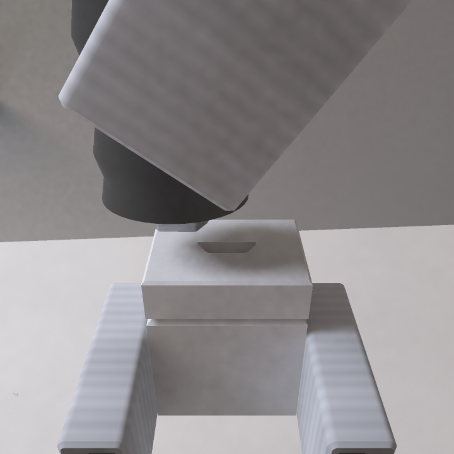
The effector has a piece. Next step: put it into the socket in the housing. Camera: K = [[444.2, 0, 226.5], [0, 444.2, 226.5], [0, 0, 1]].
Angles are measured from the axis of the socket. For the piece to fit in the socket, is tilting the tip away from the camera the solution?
No
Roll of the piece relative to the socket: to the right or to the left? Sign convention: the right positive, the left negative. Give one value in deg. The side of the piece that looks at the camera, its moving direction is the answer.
0
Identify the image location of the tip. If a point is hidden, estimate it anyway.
[178, 226]
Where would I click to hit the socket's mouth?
[226, 247]
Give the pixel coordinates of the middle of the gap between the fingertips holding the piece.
[168, 114]
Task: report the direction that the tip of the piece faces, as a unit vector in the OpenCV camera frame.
[0.00, 0.82, 0.58]
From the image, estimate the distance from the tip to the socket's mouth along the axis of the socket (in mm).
3.7
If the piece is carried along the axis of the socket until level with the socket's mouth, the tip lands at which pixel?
[179, 247]
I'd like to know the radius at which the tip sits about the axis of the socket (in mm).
7.1
